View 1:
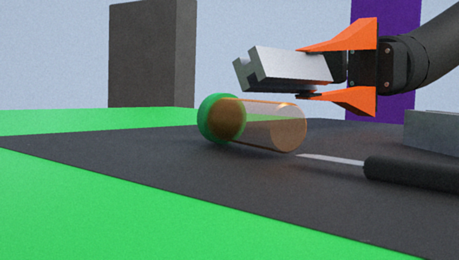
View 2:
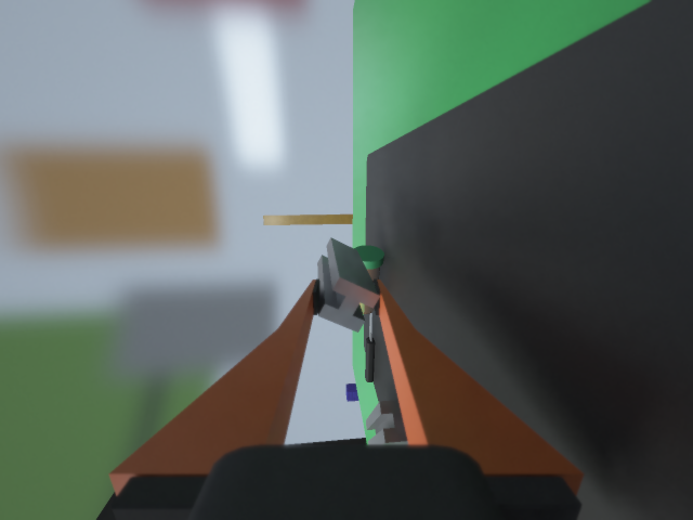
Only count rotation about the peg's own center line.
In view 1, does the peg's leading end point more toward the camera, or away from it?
toward
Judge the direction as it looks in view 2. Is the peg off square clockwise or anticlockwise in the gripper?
clockwise
